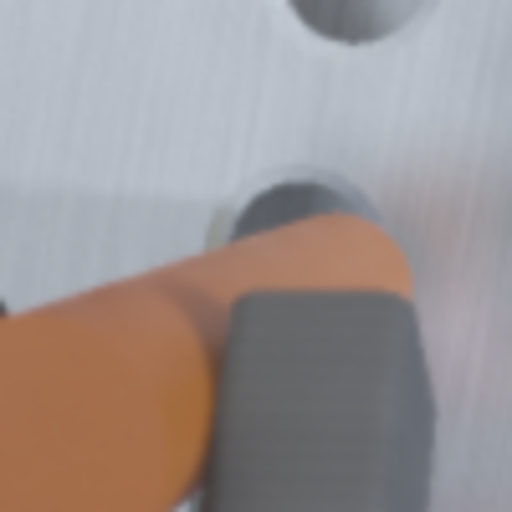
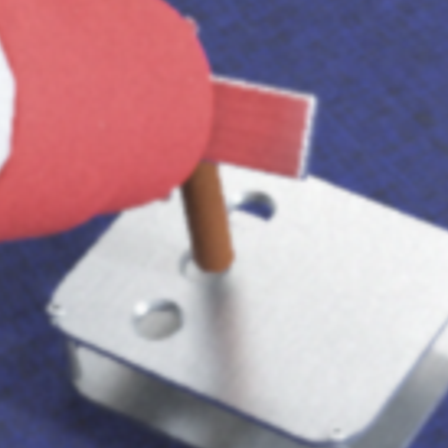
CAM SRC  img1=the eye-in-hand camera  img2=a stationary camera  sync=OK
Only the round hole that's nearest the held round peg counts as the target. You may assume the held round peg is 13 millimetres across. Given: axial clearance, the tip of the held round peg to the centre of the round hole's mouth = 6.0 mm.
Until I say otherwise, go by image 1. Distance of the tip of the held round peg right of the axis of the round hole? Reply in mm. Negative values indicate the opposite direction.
4.6
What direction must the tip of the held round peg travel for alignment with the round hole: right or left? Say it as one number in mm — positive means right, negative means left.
-4.6
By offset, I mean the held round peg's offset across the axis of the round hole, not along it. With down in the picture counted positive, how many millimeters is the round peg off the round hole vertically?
2.0 mm
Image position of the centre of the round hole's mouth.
(296, 261)
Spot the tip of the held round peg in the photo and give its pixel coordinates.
(336, 290)
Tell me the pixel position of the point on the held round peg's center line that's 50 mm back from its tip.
(189, 368)
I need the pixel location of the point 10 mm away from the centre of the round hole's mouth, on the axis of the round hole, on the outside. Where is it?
(273, 272)
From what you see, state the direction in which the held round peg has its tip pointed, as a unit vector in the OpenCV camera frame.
[0.00, -0.06, 1.00]
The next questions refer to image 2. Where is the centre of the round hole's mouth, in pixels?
(205, 263)
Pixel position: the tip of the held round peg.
(214, 257)
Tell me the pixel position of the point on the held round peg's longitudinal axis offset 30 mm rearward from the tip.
(200, 186)
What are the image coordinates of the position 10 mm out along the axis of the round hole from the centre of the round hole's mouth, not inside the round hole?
(200, 240)
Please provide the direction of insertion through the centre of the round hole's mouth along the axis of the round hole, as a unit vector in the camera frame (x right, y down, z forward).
[0.03, 0.53, 0.85]
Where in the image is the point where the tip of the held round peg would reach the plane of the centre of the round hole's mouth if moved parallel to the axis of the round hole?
(216, 271)
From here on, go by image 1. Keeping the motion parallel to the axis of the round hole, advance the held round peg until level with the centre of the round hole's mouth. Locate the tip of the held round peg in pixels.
(348, 283)
